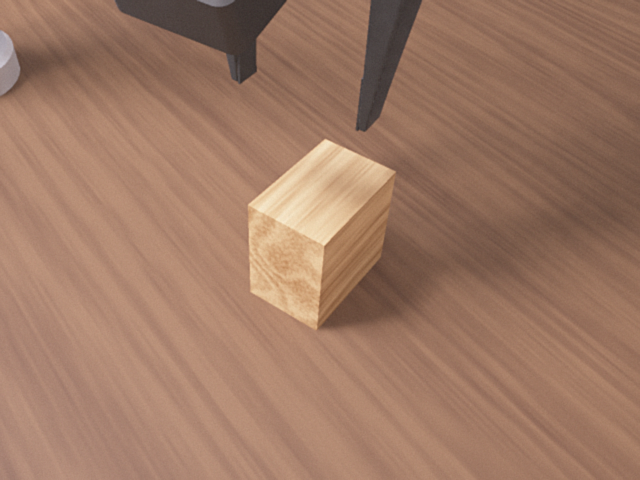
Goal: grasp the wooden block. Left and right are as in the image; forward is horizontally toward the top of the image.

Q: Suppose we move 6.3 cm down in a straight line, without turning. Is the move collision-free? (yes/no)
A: no
